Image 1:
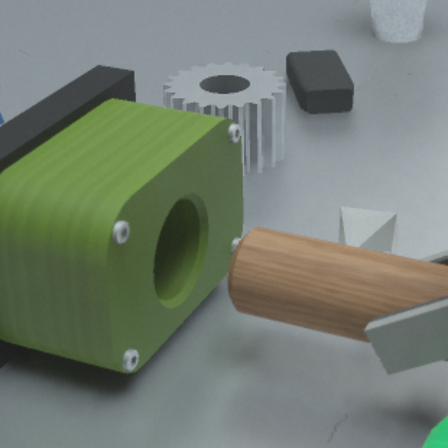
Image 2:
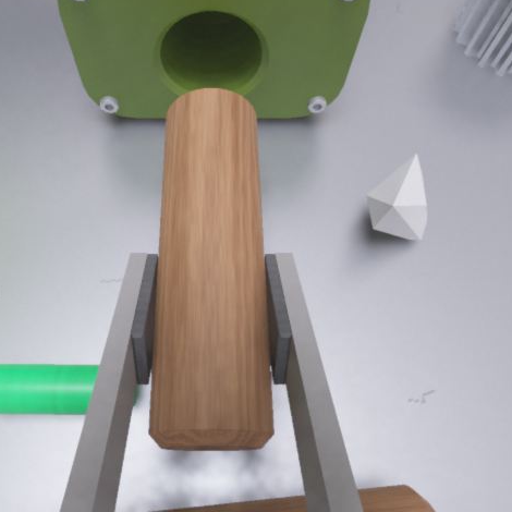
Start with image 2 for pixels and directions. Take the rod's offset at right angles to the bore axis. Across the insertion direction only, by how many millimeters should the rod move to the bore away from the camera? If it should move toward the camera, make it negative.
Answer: -1.1 mm
